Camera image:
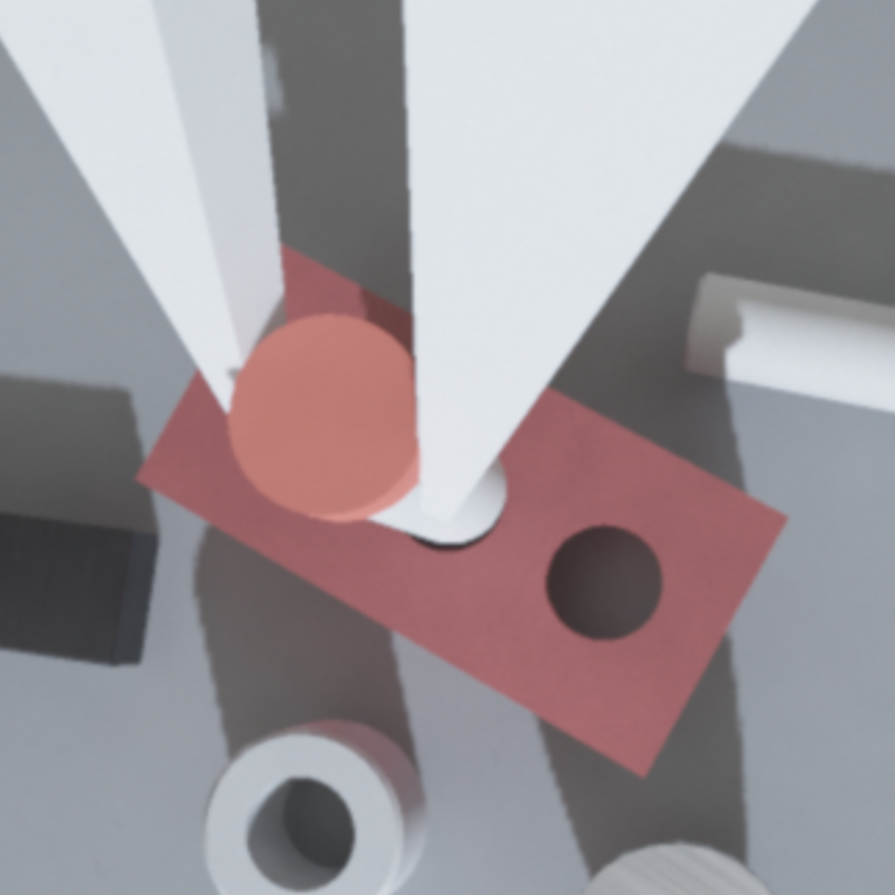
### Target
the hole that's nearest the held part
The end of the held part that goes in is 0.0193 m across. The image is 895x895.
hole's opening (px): (448, 494)
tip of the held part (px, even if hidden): (451, 487)
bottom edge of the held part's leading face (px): (452, 537)
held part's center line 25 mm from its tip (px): (428, 474)
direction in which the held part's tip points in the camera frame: [0.17, 0.11, 0.98]
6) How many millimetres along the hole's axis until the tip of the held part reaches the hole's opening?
Hard to tell from nearly end-on: roughly 0 to 14 mm. A look from the side would help.
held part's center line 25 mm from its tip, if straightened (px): (428, 474)
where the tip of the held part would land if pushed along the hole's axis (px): (454, 489)
